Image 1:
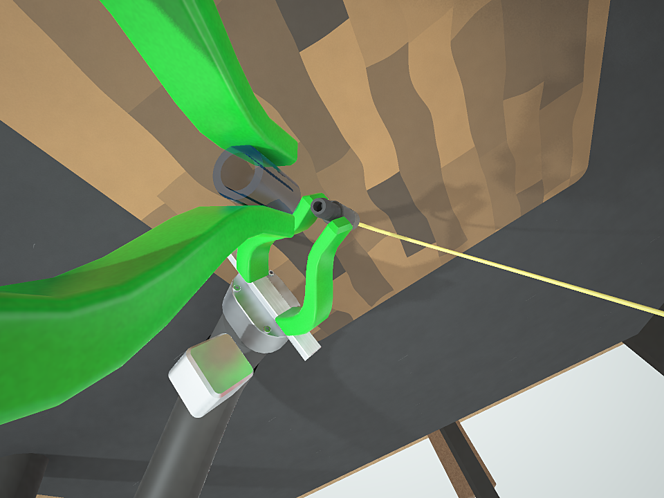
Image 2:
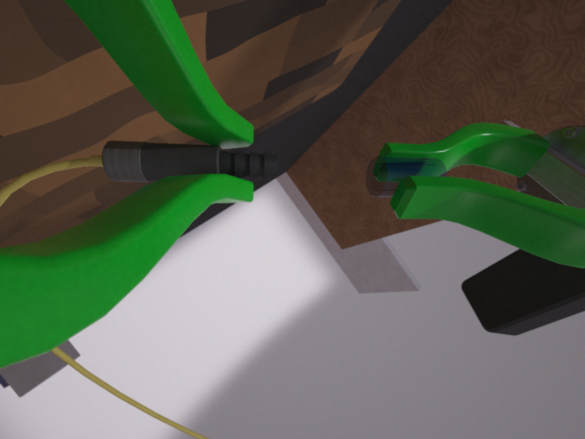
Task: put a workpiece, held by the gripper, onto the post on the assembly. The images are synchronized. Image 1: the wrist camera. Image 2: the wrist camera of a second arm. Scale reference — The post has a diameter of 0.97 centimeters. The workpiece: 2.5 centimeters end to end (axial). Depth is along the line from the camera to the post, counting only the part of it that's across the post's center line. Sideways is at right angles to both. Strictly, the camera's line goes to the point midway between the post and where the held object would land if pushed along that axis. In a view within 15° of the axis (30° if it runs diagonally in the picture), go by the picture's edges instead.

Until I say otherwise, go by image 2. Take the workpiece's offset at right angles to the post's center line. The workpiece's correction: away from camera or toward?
Away from the camera.
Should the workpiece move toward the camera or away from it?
away
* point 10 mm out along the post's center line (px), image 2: [304, 166]
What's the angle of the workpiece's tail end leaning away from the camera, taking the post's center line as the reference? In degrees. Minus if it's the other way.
6
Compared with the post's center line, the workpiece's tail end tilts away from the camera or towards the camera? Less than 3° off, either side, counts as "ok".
away
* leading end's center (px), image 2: [375, 177]
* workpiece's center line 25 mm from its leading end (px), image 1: [237, 171]
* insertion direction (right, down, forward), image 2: [-0.99, 0.00, -0.14]
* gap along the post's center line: 37.0 mm
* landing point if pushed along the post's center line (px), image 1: [320, 213]
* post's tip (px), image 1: [318, 206]
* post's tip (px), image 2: [276, 166]
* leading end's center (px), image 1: [280, 198]
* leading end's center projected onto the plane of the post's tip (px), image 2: [277, 174]
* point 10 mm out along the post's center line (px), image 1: [309, 202]
